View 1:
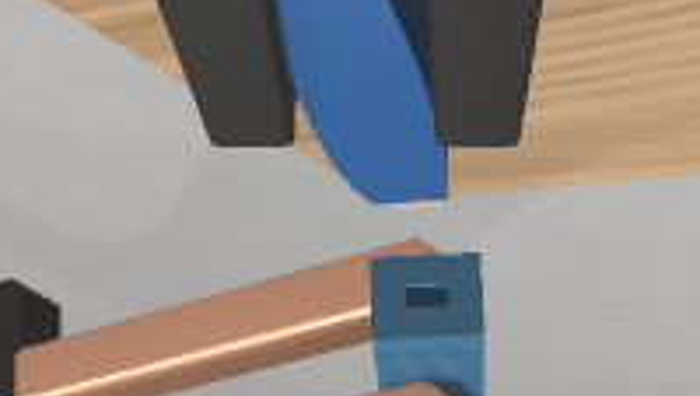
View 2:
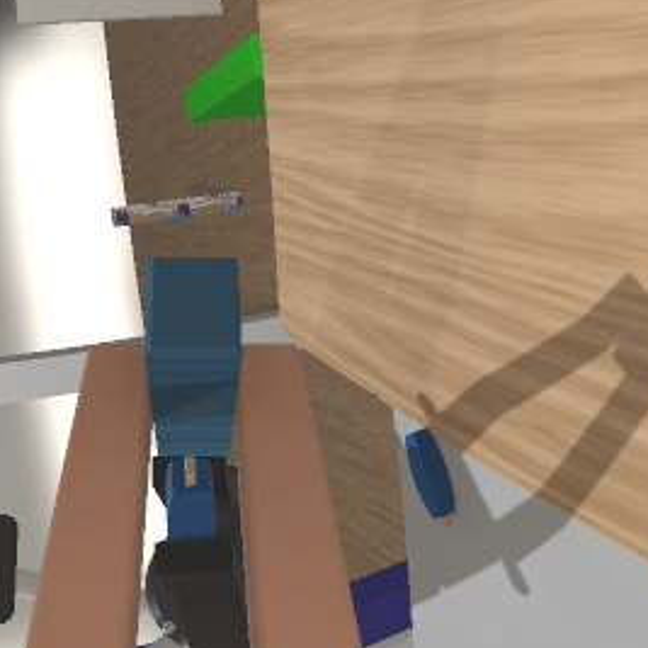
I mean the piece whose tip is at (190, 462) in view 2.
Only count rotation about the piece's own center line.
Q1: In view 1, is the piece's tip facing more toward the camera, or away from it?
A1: away
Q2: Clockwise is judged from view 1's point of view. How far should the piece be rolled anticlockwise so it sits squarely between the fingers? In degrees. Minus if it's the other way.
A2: 0.0
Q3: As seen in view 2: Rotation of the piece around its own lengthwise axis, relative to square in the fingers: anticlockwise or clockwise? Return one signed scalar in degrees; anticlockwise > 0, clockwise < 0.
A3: 0.0
